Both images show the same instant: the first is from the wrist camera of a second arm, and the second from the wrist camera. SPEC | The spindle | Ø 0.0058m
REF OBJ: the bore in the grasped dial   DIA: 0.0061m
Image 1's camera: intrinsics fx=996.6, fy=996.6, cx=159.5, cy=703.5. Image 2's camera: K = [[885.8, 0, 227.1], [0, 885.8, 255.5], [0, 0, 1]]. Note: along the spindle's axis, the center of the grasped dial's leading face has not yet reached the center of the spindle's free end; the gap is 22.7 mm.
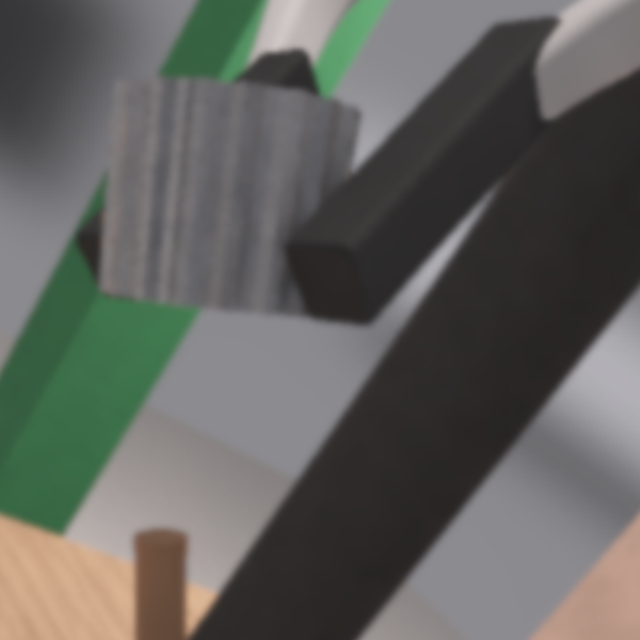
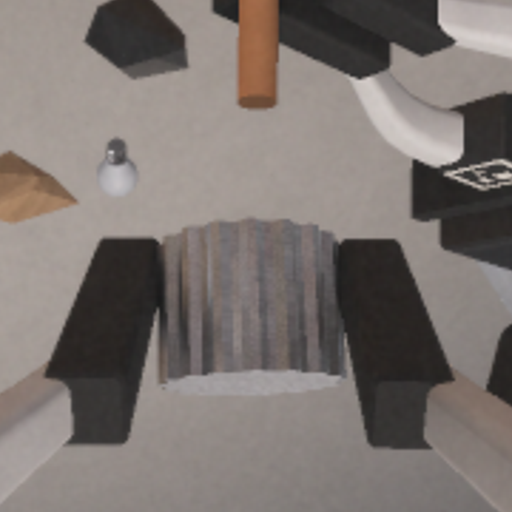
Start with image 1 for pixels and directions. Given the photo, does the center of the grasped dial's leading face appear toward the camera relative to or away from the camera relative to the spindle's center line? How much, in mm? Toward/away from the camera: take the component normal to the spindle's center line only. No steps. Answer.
Away, 6 mm
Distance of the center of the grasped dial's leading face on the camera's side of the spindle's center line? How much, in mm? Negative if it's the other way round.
-6
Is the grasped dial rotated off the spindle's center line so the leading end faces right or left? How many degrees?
Left, 6°
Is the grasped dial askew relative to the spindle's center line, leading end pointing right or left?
Left
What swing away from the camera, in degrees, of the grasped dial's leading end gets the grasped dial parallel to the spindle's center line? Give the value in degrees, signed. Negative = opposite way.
1
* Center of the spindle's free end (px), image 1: (160, 535)
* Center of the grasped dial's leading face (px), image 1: (213, 302)
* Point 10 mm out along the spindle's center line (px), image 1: (161, 440)
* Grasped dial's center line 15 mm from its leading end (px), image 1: (233, 134)
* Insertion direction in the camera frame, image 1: [0.00, 0.90, 0.44]
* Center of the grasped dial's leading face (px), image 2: (247, 246)
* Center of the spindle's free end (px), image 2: (257, 102)
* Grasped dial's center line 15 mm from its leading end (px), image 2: (251, 361)
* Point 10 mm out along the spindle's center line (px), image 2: (256, 169)
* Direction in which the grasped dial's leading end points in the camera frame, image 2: [-0.03, -0.96, 0.27]
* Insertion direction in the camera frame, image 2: [0.02, -0.98, 0.19]
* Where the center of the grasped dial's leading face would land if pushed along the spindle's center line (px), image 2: (250, 81)
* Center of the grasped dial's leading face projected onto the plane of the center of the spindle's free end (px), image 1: (208, 520)
